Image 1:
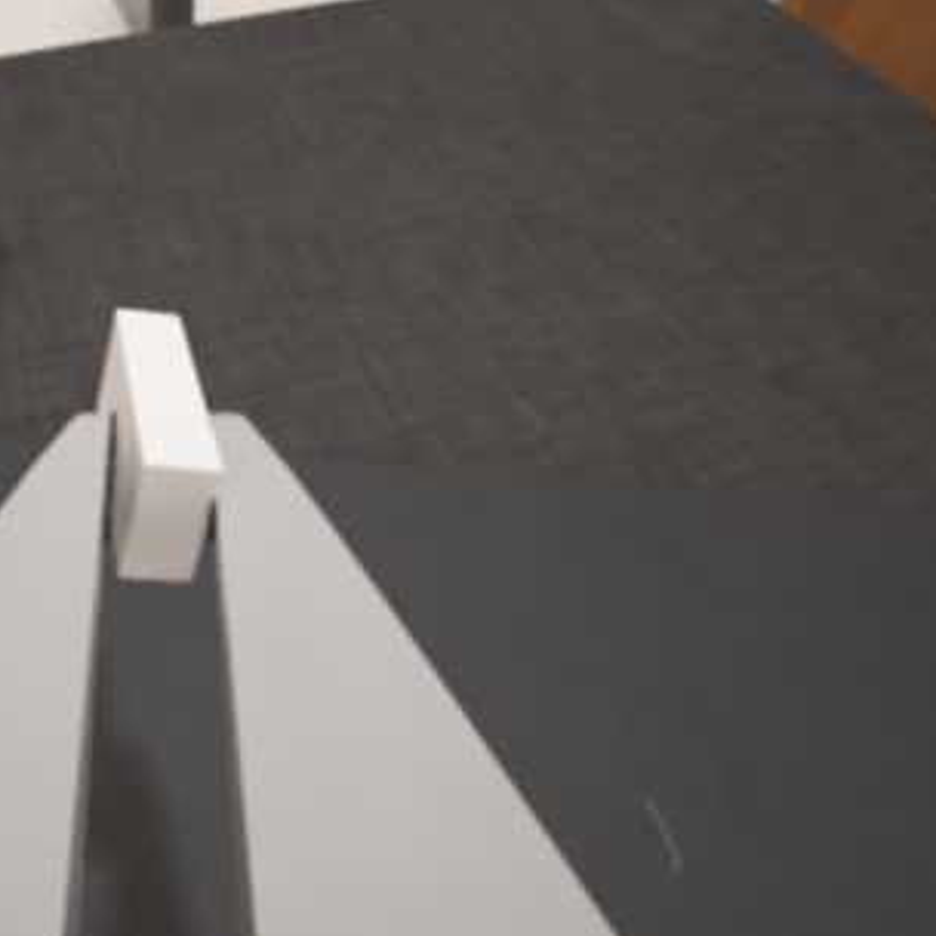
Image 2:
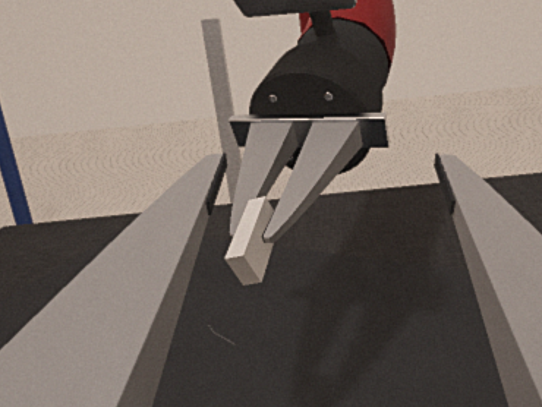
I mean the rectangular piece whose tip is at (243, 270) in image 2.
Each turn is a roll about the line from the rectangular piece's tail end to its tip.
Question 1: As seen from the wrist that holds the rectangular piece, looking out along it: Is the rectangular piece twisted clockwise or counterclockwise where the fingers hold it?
Clockwise
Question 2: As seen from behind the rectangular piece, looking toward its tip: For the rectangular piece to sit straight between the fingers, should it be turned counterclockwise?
Yes
